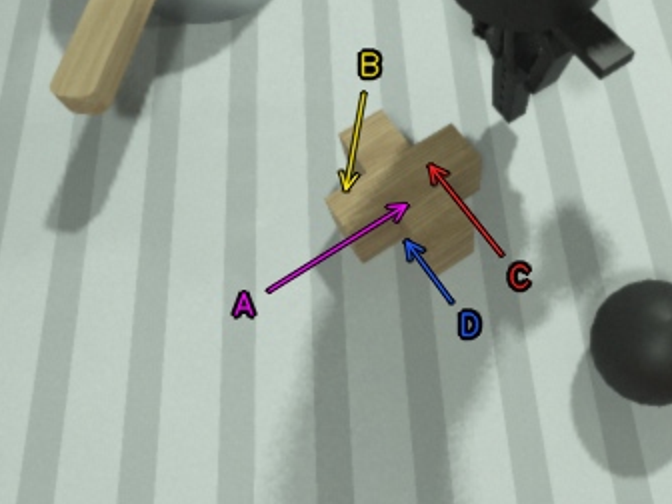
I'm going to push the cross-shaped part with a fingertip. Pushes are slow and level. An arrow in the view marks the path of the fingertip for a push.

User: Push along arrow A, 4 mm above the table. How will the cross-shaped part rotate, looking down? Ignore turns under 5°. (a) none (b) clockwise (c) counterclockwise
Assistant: a
